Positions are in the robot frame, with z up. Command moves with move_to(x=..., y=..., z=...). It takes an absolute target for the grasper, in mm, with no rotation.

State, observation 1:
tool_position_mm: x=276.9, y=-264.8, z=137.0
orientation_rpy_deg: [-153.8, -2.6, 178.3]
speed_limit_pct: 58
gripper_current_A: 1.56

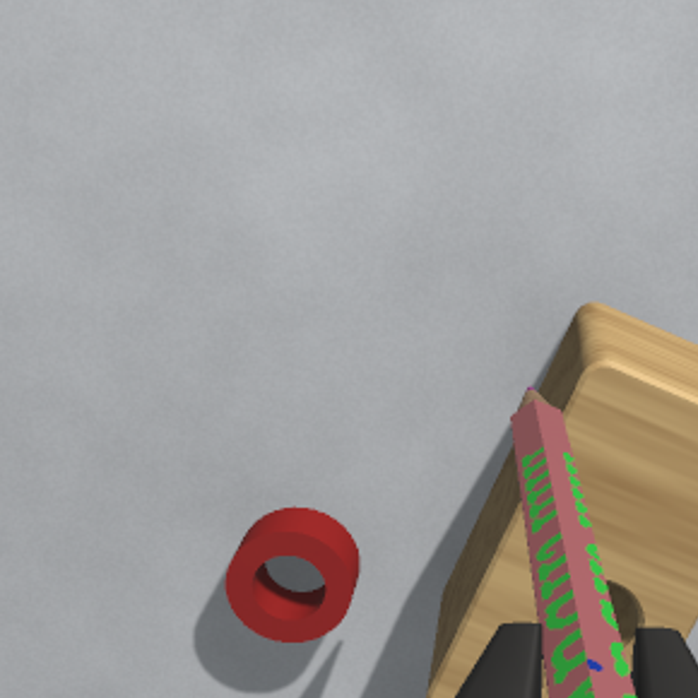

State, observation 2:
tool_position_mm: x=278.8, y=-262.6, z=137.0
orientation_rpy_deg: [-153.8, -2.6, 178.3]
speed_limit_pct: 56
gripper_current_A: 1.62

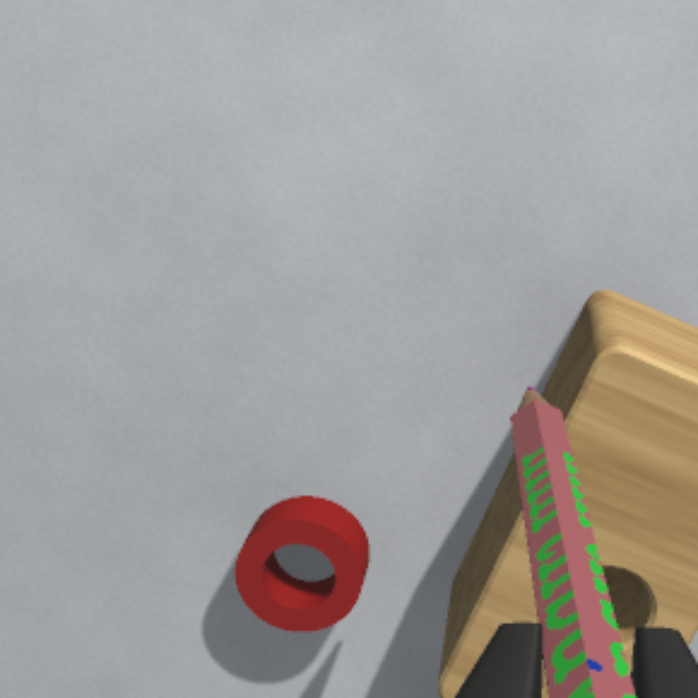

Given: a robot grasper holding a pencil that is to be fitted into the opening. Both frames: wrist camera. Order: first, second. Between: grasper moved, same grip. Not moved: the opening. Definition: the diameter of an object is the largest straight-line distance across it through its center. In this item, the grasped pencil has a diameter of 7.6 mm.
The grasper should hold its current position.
move_to(x=278.8, y=-262.6, z=137.0)

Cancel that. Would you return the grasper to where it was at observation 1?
move_to(x=276.9, y=-264.8, z=137.0)

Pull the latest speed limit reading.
56%

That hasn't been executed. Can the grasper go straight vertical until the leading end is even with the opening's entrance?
move_to(x=278.8, y=-262.6, z=133.1)
